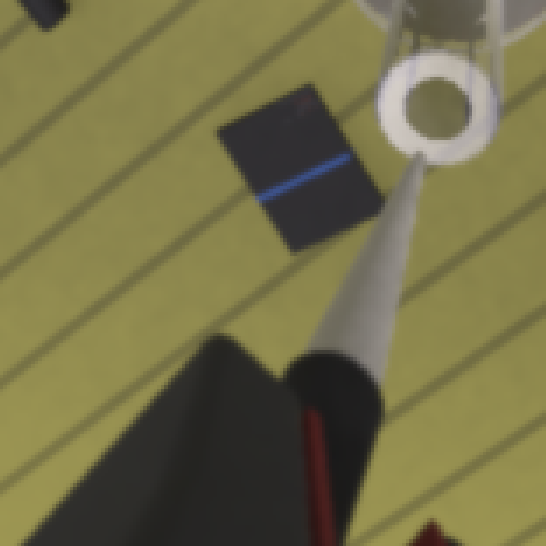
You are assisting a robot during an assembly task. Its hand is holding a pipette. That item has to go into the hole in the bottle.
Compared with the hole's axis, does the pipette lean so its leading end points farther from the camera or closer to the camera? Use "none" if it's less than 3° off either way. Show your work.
Leading end at (419, 156)
30 mm back along its center line: (353, 340)
If it were straight, that would be at (398, 346)
The difference has a component of 3.5 px farther from the camera
At about 11.32 px/mm, that's 3.5 / 11.32 = 0.3 mm
Its back end leans asin(0.3 / 30) = 1° that way, so its leading end points closer to the camera
Final answer: none

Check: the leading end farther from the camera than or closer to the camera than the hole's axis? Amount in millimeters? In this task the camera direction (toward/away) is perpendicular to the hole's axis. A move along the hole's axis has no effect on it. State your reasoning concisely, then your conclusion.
Leading end at (419, 156), hole at (437, 109)
Gap along the axis ≈ 11.6 mm
Pushed straight in, it lands at (425, 103)
Its miss has a component of 4.3 px closer to the camera
Scale that way ≈ 8.66 px/mm
Offset = 4.3 / 8.66 = 0.5 mm
Final answer: closer, 0.5 mm

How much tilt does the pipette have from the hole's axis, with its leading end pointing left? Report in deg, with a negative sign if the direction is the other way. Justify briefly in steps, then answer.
Leading end at (419, 156)
30 mm back along its center line: (353, 340)
If it were straight, that would be at (398, 346)
The difference has a component of 45.9 px left
At about 12.98 px/mm, that's 45.9 / 12.98 = 3.5 mm
Its back end leans asin(3.5 / 30) = 7° that way, so its leading end points right
Final answer: -7
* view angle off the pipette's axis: 30°
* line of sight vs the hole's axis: 27°
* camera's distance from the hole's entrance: 15.5 cm
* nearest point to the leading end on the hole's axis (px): (432, 163)
